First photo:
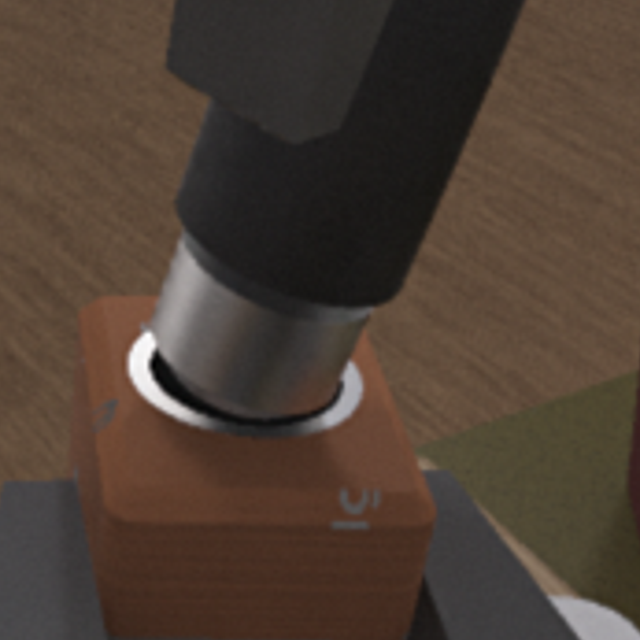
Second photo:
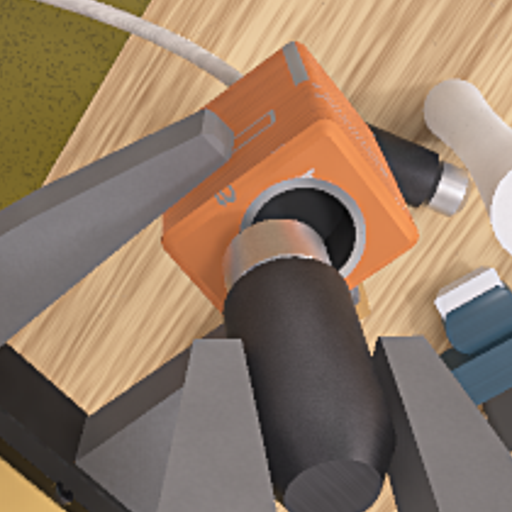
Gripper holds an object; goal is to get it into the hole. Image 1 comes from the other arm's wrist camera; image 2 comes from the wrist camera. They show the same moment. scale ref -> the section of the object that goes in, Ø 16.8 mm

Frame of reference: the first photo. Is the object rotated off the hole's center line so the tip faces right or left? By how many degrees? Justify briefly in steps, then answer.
Tip at (234, 376)
20 mm back along its center line: (315, 174)
If it were straight, that would be at (260, 161)
The difference has a component of 57.0 px right
At about 12.59 px/mm, that's 57.0 / 12.59 = 4.5 mm
Its back end leans asin(4.5 / 20) = 13° that way, so its tip points left
Answer: left, 13 degrees
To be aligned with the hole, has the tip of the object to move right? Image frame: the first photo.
yes
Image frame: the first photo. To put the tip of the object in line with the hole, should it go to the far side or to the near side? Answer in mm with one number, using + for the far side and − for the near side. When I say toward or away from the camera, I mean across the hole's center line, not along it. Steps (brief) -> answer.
The first photo: tip at (234, 376), hole at (246, 372)
The second photo: tip at (272, 252), hole at (302, 237)
Let g be the gap along the axis, d the offset away from the first photo's camera, and s the offset to the right in the first photo
s ≈ -1.0 mm
In the first photo it looks -0.4 mm out along the axis: 0.86 g + 0.51 d = -0.4
In the second photo it looks -5.4 mm across the axis (right is positive): 0.98 d + 0.2 s = -5.4
Solving: g = 2.7 mm, d = -5.3 mm
Answer: 5.3
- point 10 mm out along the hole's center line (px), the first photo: (258, 273)
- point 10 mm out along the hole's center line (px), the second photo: (309, 264)
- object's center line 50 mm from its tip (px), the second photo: (332, 490)
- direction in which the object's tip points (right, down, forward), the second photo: [-0.01, -0.70, 0.72]
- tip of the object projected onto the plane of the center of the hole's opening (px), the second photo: (270, 245)
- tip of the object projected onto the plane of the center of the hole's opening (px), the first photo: (231, 402)
